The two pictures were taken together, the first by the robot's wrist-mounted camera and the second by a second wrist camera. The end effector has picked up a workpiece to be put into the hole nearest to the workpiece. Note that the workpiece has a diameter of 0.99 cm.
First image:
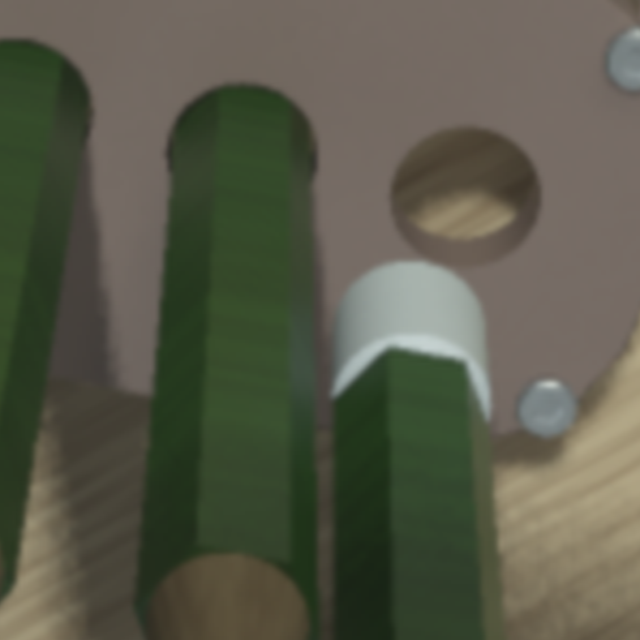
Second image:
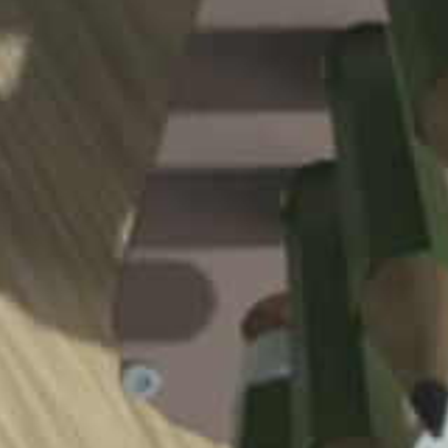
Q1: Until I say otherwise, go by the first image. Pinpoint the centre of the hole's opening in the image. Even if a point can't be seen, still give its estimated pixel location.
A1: [465, 197]

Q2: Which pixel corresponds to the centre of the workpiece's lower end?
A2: [408, 323]

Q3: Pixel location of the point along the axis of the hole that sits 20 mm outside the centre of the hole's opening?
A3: [479, 308]

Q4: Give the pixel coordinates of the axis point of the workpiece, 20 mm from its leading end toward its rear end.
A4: [413, 469]

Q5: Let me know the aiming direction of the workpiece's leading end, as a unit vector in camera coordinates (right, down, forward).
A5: [0.00, -0.40, 0.92]

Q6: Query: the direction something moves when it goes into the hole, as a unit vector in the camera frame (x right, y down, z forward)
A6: [-0.02, -0.36, 0.93]

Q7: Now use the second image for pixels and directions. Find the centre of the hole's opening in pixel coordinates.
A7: [287, 337]

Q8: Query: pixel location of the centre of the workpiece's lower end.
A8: [286, 371]

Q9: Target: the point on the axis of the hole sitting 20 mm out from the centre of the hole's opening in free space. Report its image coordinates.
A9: [289, 410]

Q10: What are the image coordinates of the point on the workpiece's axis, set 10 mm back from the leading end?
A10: [283, 409]

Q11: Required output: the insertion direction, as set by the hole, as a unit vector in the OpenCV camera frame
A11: [0.04, -0.31, 0.95]

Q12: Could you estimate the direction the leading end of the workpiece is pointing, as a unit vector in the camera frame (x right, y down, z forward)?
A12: [0.08, -0.29, 0.95]

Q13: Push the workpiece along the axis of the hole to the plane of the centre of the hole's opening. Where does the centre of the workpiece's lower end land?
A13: [284, 297]

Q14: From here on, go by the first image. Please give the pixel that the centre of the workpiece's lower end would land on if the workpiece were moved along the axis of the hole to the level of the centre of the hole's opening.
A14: [399, 207]

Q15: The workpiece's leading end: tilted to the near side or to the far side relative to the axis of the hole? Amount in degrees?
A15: 2.5° to the near side

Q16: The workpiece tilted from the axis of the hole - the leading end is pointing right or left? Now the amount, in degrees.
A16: 1.2° right
